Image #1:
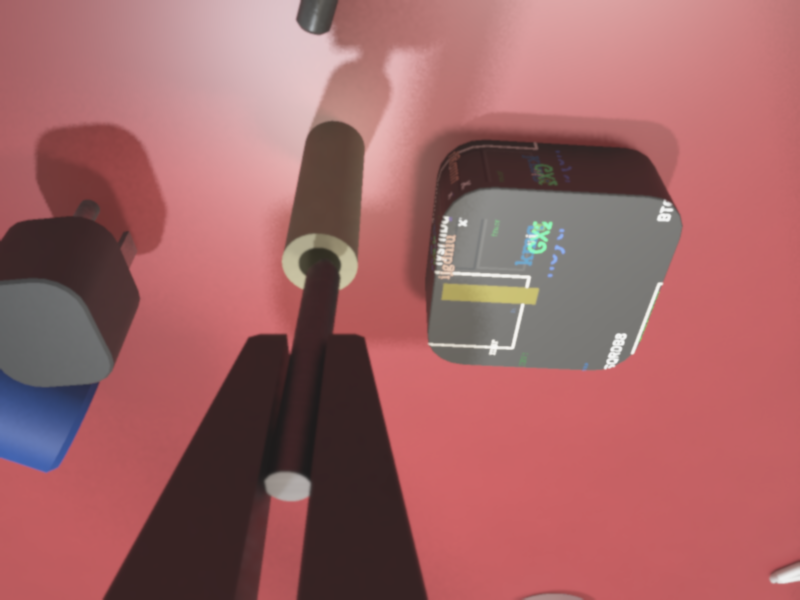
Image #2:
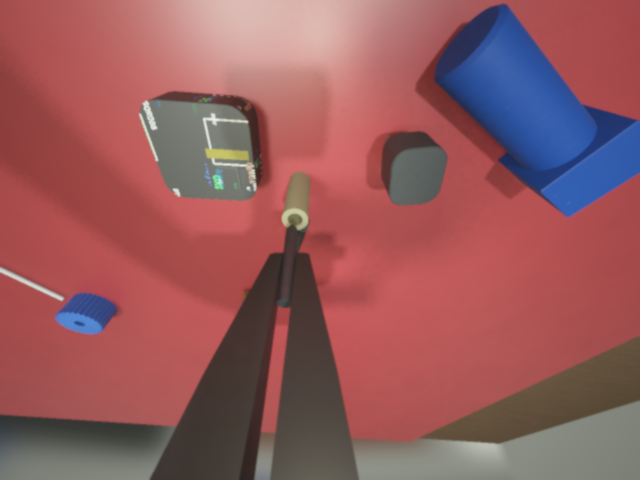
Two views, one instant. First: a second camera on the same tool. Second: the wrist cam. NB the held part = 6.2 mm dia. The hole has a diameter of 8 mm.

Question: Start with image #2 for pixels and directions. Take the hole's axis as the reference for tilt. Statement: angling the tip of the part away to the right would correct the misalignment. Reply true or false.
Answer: true
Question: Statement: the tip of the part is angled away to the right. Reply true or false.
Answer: false
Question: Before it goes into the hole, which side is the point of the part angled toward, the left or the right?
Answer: It's angled toward the left.
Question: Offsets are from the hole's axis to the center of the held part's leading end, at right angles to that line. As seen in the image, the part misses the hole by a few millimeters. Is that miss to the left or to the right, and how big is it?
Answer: To the left, 1.0 mm
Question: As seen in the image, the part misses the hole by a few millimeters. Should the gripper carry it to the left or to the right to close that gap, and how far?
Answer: To the right, 1.0 mm
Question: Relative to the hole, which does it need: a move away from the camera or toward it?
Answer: toward
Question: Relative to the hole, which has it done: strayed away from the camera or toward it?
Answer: away
